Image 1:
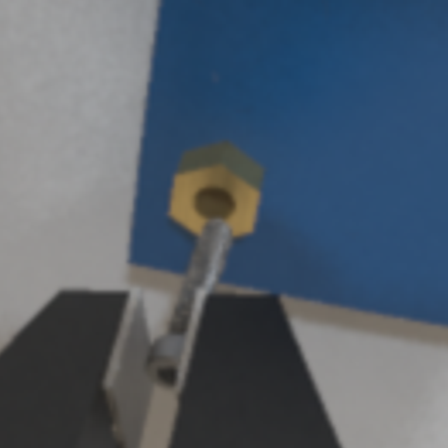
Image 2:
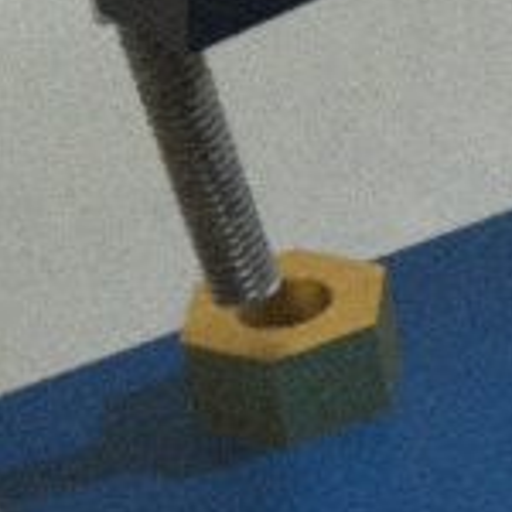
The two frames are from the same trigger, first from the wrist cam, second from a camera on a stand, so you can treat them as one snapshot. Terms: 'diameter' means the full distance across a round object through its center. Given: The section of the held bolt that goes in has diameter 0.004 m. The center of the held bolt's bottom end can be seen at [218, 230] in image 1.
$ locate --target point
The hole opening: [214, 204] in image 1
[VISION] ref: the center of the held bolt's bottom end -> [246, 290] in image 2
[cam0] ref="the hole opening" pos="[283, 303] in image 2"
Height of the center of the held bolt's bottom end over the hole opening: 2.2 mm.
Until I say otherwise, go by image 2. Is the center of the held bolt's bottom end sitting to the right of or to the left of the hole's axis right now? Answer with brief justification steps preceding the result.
Tip at [246, 290], hole at [283, 303]
Gap along the axis ≈ 2.2 mm
Pushed straight in, it lands at [253, 325]
Its miss has a component of 33.5 px to the left
Scale that way ≈ 18.77 px/mm
Offset = 33.5 / 18.77 = 1.8 mm
Answer: left

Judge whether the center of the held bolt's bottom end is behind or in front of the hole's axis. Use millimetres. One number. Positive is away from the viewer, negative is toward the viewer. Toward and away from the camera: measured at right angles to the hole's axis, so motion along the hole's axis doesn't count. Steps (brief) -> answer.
Image 2: tip at [246, 290], hole at [283, 303]
Image 1: tip at [218, 230], hole at [214, 204]
Let g be the gap along the axis, d the offset away from image 2's camera, and s the offset to the right in image 2
s ≈ -1.8 mm
In image 2 it looks 1.0 mm out along the axis: 0.88 g + 0.48 d = 1.0
In image 1 it looks 1.3 mm across the axis (right is positive): -0.97 d + 0.24 s = 1.3
Solving: g = 2.1 mm, d = -1.8 mm
Answer: -1.8

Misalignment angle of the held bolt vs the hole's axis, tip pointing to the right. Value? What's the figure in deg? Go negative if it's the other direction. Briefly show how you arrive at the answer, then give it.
Tip at [246, 290]
10 mm back along its center line: [189, 127]
If it were straight, that would be at [212, 123]
The difference has a component of 23.2 px to the left
At about 19.38 px/mm, that's 23.2 / 19.38 = 1.2 mm
Its tail end leans asin(1.2 / 10) = 7° that way, so its tip points to the right
Answer: +7
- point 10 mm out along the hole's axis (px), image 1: [200, 254]
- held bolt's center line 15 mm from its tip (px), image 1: [189, 319]
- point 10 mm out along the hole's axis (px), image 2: [250, 138]
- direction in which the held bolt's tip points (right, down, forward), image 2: [0.28, 0.81, 0.51]
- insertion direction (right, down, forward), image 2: [0.16, 0.83, 0.53]
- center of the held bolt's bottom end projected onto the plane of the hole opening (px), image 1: [220, 220]

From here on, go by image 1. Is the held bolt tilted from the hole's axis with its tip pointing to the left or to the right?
right

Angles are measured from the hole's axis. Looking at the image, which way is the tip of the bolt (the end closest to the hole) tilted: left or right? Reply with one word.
right
